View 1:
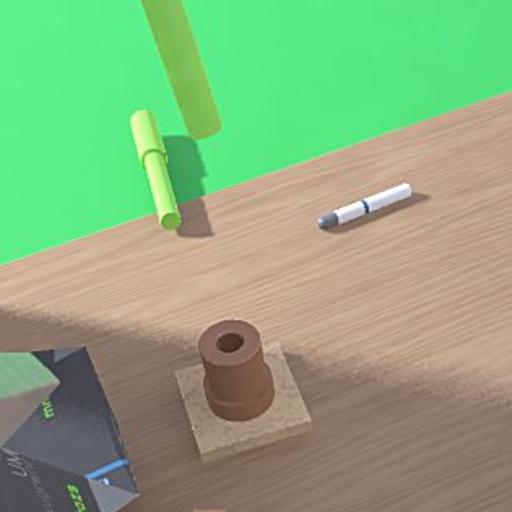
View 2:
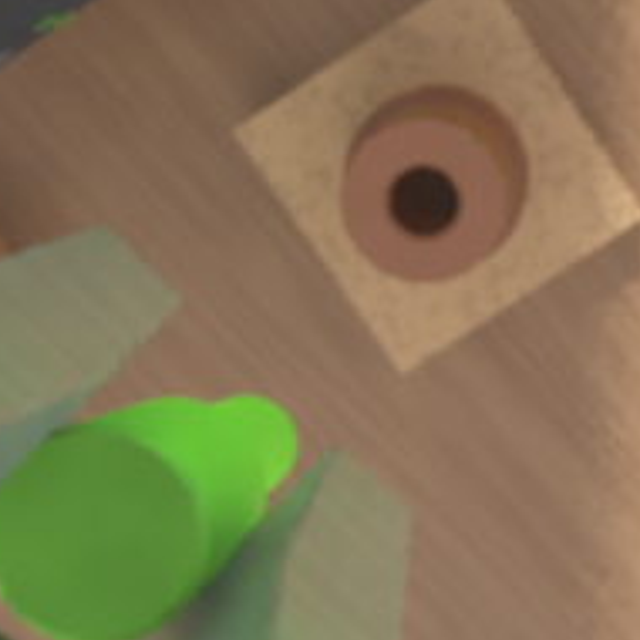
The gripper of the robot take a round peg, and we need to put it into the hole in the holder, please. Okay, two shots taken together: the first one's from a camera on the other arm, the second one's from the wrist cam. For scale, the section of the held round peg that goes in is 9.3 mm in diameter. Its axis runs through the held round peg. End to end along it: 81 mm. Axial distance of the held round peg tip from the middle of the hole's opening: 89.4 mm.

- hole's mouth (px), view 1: (229, 341)
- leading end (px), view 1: (205, 129)
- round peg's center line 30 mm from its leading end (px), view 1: (163, 5)
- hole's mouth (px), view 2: (423, 201)
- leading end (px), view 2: (247, 444)
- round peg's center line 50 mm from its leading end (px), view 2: (171, 489)
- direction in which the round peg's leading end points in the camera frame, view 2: [-0.07, -0.07, 0.99]
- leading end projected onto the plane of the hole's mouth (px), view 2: (354, 282)
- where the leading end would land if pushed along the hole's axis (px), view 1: (250, 365)
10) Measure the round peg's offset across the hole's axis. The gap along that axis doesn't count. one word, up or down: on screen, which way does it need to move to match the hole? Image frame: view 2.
up
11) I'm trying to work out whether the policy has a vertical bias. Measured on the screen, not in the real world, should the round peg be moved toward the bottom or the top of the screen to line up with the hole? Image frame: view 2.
Top
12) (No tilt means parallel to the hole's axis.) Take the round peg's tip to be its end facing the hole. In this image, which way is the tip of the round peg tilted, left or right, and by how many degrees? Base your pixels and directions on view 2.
Left, 3 degrees
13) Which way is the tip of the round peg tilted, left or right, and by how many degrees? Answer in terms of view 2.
Left, 3 degrees
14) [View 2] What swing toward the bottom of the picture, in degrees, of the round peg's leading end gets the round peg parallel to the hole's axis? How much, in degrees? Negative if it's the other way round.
-10
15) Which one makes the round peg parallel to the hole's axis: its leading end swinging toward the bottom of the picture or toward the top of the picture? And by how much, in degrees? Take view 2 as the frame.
up, 10 degrees
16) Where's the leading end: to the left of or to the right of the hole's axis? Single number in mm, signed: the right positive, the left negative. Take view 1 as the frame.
+5.7
